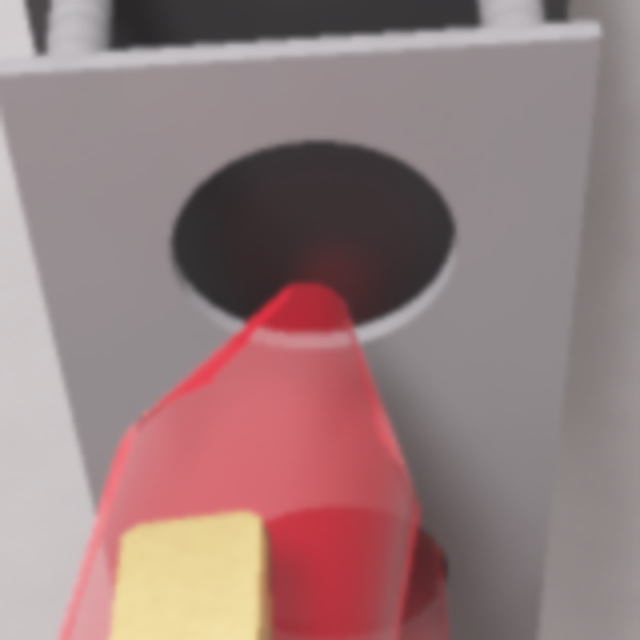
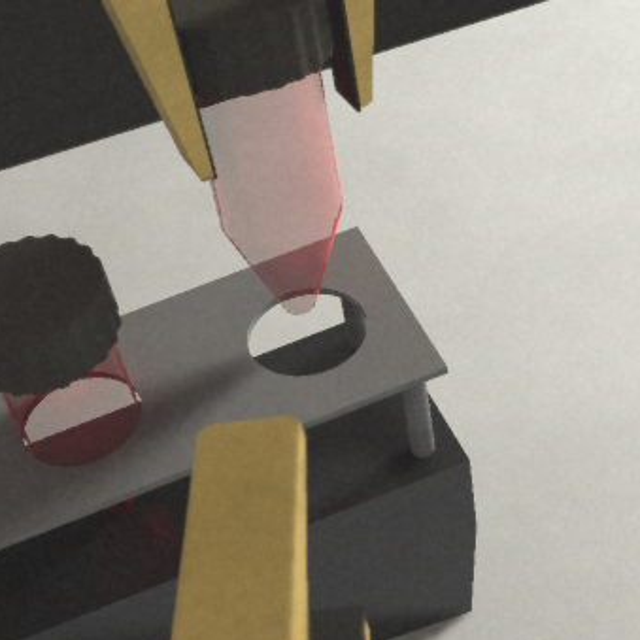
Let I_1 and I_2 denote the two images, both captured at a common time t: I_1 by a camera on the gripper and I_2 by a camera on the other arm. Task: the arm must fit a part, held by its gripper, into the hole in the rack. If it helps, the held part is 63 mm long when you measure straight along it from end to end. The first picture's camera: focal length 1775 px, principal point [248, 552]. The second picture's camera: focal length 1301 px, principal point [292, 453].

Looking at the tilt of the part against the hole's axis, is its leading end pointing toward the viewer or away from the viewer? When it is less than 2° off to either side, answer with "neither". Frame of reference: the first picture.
away

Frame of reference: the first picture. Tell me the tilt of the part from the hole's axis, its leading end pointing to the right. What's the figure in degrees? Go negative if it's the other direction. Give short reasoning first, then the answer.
Leading end at [312, 309]
20 mm back along its center line: [267, 488]
If it were straight, that would be at [318, 500]
The difference has a component of 50.3 px to the left
At about 13.08 px/mm, that's 50.3 / 13.08 = 3.8 mm
Its rear end leans asin(3.8 / 20) = 11° that way, so its leading end points to the right
Answer: +11

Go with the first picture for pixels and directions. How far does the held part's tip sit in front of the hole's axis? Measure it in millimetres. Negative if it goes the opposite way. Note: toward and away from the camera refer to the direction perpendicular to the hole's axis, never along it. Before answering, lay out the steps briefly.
The first picture: leading end at [312, 309], hole at [313, 251]
The second picture: leading end at [300, 306], hole at [306, 330]
Let g be the gap along the axis, d the offset away from the first picture's camera, and s the offset to the right in the first picture
s ≈ -0.3 mm
In the first picture it looks 4.8 mm out along the axis: 0.7 g + 0.71 d = 4.8
In the second picture it looks -0.2 mm across the axis (right is positive): -0.98 d + 0.18 s = -0.2
Solving: g = 6.7 mm, d = 0.1 mm
Answer: -0.1

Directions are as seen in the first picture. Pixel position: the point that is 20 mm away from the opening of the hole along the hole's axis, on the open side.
[319, 431]

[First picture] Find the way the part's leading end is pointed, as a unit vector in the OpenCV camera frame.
[0.19, -0.77, 0.61]

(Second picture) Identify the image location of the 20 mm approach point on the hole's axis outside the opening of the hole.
[289, 257]

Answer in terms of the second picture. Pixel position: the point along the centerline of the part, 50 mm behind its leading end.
[251, 65]

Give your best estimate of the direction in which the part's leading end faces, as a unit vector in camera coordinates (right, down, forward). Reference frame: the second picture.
[0.17, 0.77, 0.62]

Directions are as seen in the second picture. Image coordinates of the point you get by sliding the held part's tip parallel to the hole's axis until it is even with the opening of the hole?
[305, 330]

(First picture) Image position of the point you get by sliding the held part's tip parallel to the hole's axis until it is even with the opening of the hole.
[310, 252]
